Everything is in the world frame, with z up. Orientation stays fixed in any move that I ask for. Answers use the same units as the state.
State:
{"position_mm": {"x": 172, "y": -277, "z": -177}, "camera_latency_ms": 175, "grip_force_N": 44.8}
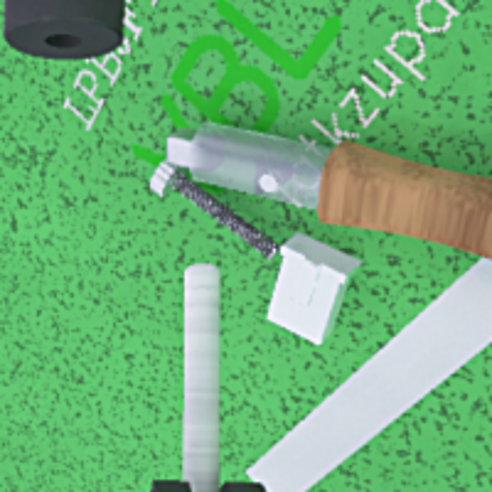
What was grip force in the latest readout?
44.8 N
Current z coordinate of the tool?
-177 mm
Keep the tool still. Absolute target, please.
{"x": 172, "y": -277, "z": -177}
